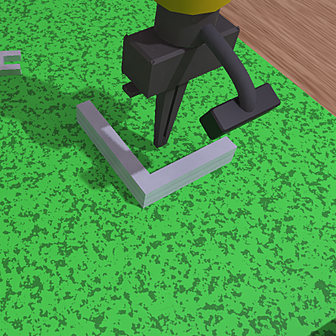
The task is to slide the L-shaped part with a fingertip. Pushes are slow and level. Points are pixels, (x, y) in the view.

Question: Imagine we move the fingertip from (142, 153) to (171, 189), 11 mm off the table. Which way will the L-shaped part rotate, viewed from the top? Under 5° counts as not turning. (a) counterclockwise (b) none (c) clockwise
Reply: b
